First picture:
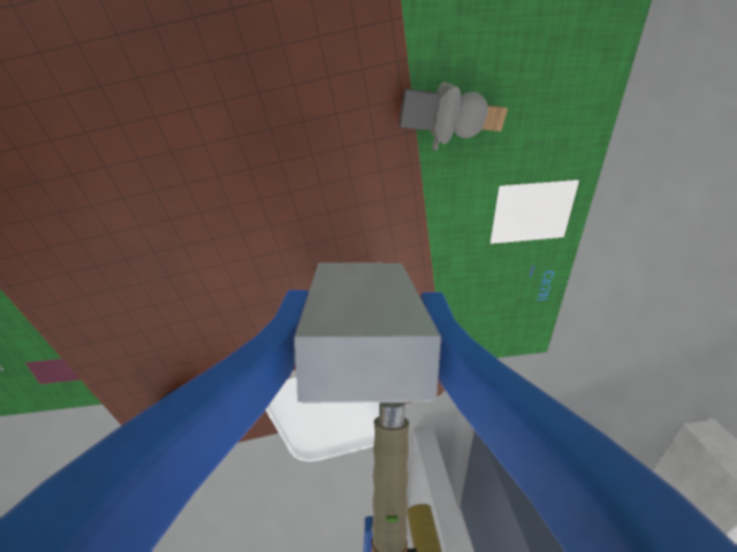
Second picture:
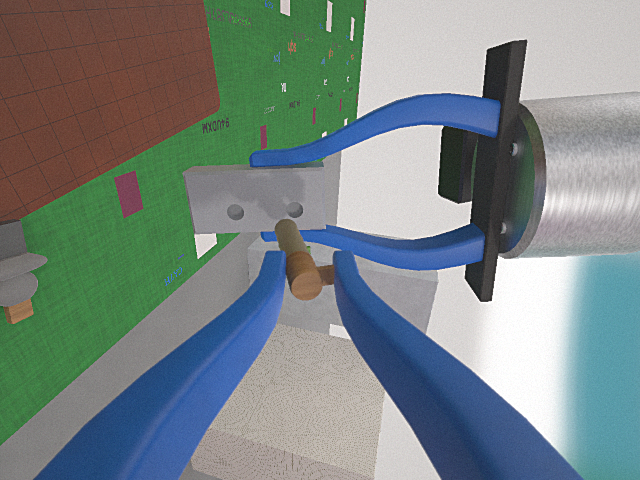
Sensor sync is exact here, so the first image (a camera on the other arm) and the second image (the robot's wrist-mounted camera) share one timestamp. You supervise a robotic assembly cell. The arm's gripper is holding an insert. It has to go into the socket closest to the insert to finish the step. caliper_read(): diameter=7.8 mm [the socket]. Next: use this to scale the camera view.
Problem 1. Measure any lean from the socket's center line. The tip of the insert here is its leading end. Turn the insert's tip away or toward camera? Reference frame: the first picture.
toward
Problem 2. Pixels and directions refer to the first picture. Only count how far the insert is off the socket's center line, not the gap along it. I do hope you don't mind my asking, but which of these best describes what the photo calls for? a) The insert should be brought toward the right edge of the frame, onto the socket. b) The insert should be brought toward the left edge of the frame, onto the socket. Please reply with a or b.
b
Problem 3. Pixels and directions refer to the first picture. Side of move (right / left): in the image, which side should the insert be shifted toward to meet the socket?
Left
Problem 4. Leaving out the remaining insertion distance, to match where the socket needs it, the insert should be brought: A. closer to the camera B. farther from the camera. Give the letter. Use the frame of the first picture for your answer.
A
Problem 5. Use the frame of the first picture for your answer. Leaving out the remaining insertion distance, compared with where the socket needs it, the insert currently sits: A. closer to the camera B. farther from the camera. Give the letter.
B
